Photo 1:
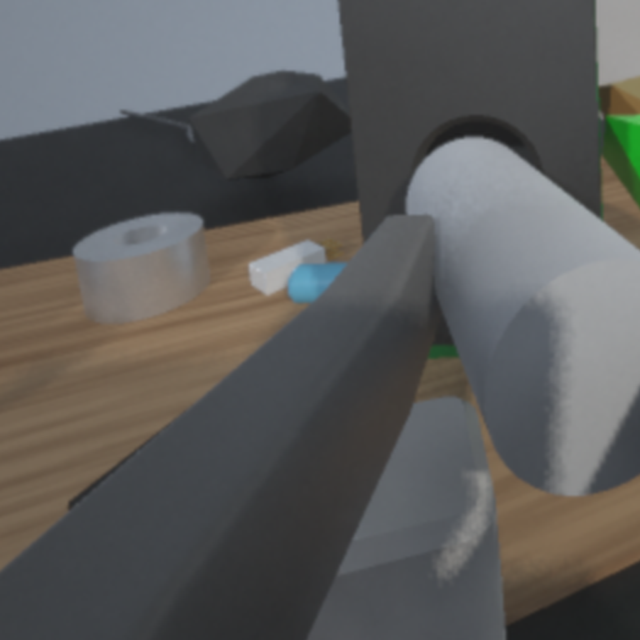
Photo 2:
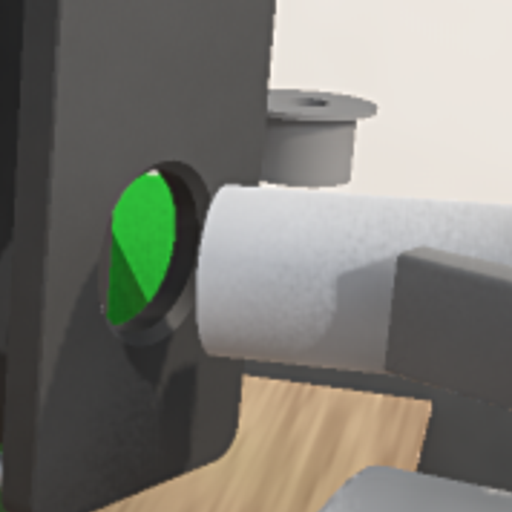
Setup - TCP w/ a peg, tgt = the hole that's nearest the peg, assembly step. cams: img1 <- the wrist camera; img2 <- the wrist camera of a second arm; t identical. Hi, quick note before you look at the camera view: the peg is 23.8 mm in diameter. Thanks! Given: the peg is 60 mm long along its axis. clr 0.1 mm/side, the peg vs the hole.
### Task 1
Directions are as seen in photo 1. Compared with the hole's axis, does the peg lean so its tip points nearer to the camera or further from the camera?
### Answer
further
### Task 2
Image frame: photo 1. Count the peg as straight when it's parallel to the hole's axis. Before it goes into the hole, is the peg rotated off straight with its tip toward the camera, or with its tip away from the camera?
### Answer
It's rotated with its tip away from the camera.
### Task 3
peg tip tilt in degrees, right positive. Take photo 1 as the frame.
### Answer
-17
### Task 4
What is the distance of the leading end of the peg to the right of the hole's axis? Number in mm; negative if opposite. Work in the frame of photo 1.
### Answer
0.0
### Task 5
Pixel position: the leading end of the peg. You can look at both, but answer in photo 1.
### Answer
(470, 200)
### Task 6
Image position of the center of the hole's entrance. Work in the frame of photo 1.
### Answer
(477, 179)
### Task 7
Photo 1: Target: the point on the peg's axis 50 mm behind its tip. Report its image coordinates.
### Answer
(566, 329)
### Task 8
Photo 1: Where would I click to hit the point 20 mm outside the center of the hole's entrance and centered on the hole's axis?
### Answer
(464, 219)
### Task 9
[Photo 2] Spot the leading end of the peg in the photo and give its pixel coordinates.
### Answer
(220, 270)
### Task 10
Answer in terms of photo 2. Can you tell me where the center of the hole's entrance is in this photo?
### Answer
(157, 254)
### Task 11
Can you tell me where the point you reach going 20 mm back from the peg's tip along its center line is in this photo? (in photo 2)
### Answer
(366, 283)
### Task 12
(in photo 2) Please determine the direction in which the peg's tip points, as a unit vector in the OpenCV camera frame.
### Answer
[-0.89, -0.09, 0.44]
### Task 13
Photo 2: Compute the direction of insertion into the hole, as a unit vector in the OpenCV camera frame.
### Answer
[-0.69, -0.22, 0.69]
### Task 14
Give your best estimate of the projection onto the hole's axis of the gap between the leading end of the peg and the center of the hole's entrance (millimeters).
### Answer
10.7 mm
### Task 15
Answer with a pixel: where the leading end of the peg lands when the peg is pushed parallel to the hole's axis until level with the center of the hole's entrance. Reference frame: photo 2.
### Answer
(157, 254)
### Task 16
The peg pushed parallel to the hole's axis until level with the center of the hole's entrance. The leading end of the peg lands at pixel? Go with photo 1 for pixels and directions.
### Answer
(477, 180)
